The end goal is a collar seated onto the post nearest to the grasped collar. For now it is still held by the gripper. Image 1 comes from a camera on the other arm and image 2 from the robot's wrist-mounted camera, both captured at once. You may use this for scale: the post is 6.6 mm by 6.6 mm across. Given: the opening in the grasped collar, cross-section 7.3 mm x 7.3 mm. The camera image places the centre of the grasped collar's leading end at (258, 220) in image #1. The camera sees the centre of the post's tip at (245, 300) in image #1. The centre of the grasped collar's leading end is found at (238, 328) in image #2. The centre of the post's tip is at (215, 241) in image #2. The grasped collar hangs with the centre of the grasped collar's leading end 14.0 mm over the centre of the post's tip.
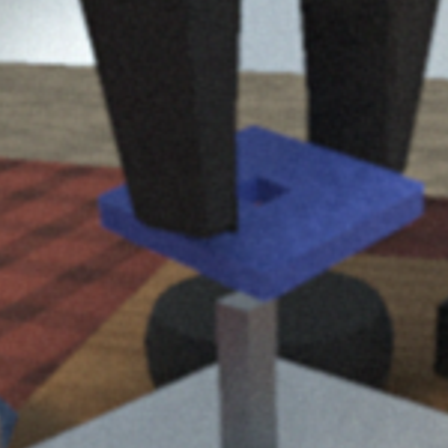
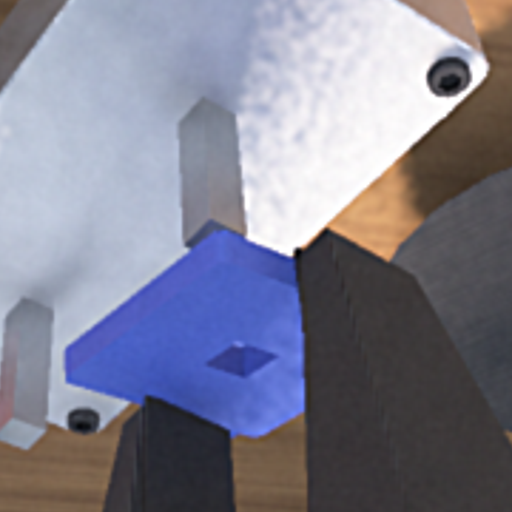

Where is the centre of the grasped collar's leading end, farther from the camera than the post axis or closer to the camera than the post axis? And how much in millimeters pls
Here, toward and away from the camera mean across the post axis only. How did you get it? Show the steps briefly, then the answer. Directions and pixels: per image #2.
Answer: Image #2: leading end at (238, 328), post at (215, 241)
Image #1: leading end at (258, 220), post at (245, 300)
Let g be the gap along the axis, d the offset away from image #2's camera, and s the offset to the right in image #2
s ≈ 2.3 mm
In image #2 it looks 12.0 mm out along the axis: 0.71 g + 0.7 d - 0.01 s = 12.0
In image #1 it looks 12.1 mm out along the axis: 0.93 g - 0.36 d - 0.01 s = 12.1
Solving: g = 14.1 mm, d = 2.8 mm
=> Farther, 2.8 mm
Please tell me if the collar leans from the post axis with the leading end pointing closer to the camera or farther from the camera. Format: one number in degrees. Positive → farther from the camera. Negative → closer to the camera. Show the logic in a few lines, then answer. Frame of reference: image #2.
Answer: Leading end at (238, 328)
10 mm back along its center line: (245, 395)
If it were straight, that would be at (243, 387)
The difference has a component of 8.4 px farther from the camera
At about 4.71 px/mm, that's 8.4 / 4.71 = 1.8 mm
Its back end leans asin(1.8 / 10) = 10° that way, so its leading end points closer to the camera
=> -10
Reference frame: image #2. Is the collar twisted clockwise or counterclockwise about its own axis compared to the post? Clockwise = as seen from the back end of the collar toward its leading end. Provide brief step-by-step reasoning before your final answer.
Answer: Across its leading end, its midline runs from (133, 292) to (332, 361)
Matched to the post, that would run from (131, 294) to (334, 360)
So it's rolled about 2° clockwise
=> Clockwise
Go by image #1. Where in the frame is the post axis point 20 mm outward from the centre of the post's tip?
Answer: (243, 177)
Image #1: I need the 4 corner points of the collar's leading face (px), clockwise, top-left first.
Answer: (95, 225), (252, 151), (426, 213), (265, 305)
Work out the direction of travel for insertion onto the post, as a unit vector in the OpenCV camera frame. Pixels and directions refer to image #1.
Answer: [0.08, 0.92, 0.39]
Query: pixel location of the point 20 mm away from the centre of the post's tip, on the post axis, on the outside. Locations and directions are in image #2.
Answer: (222, 350)
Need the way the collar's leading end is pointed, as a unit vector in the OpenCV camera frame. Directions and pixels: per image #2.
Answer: [-0.05, -0.82, 0.57]
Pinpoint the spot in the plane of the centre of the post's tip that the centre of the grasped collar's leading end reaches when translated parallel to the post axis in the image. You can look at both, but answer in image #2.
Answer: (232, 254)
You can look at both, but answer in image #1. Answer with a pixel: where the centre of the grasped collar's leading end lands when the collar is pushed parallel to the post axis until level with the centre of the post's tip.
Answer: (259, 306)
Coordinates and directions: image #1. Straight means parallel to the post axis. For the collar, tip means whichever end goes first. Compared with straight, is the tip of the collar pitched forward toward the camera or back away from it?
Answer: The tip is pitched back away from the camera.
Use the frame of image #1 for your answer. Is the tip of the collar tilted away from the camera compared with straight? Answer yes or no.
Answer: yes
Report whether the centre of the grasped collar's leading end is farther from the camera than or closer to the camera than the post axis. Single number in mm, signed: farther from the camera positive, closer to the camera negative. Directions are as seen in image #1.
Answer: -3.0
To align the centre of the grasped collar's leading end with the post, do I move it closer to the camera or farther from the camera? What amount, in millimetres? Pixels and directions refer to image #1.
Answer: Farther, 3.0 mm
